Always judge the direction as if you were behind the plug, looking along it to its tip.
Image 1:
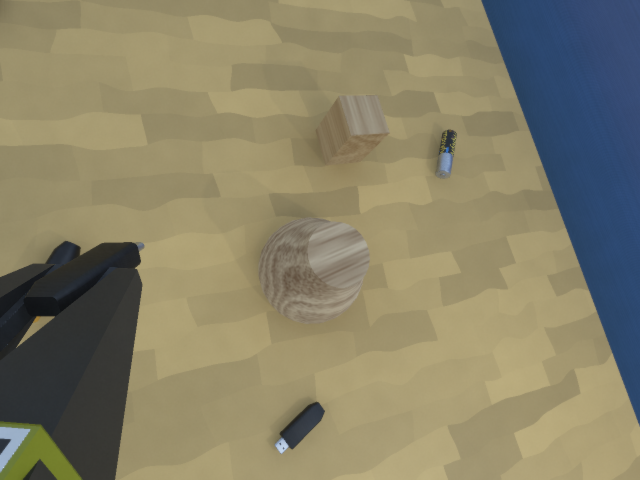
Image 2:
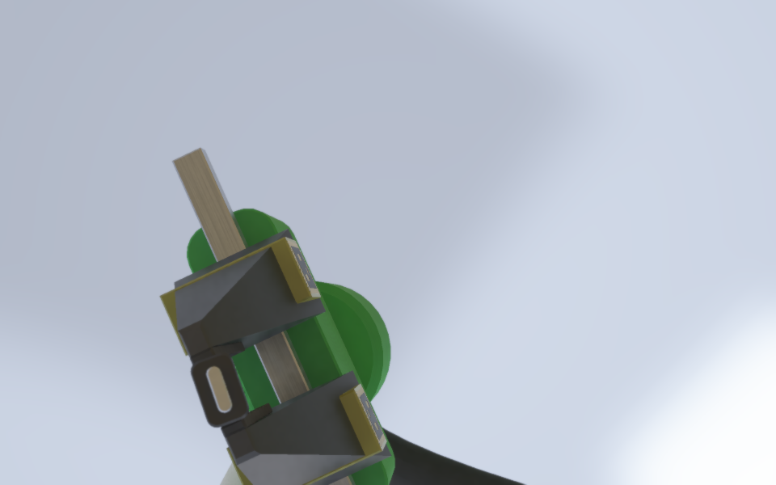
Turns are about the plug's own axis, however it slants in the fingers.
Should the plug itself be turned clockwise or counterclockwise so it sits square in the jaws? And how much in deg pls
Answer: 5 deg clockwise
